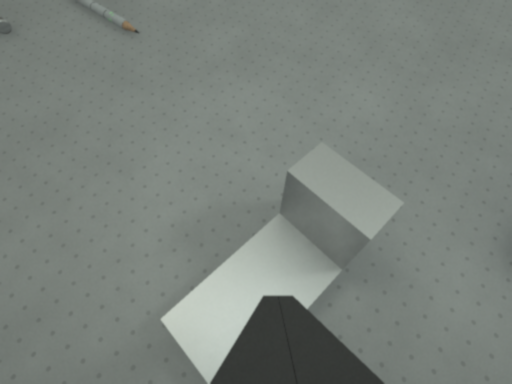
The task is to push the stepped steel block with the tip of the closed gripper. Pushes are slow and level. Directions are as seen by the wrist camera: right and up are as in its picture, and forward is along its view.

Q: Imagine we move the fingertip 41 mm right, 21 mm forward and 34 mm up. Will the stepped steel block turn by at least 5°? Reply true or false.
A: true

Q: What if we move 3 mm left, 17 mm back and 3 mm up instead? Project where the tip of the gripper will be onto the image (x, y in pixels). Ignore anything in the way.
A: (273, 315)

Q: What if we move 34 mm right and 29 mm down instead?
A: (366, 379)

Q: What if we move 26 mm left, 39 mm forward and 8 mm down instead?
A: (221, 291)

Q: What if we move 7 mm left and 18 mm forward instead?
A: (259, 288)

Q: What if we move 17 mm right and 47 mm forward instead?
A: (303, 271)

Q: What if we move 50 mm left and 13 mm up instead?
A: (146, 271)

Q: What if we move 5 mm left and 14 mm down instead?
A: (264, 340)
